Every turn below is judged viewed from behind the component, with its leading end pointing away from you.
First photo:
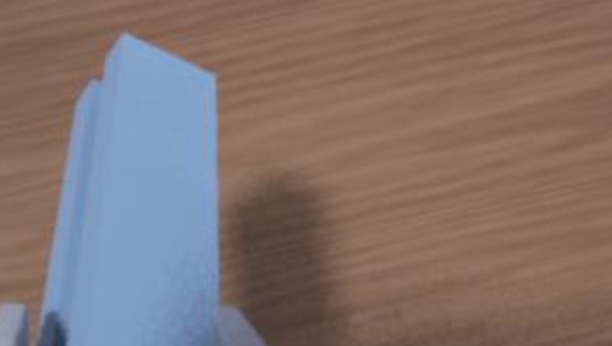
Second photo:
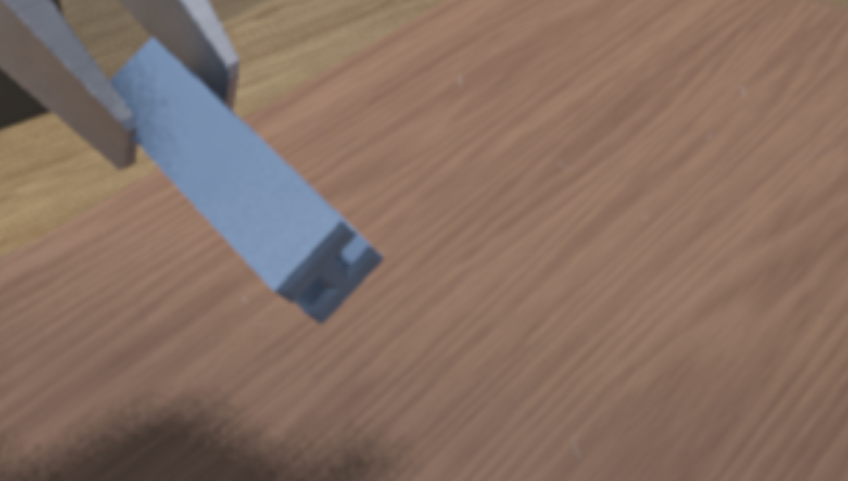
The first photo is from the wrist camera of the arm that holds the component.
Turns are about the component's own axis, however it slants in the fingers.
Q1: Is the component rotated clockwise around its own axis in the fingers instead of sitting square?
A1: Yes
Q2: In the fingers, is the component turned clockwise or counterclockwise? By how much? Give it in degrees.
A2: 27° clockwise
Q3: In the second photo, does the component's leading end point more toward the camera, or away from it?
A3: Toward
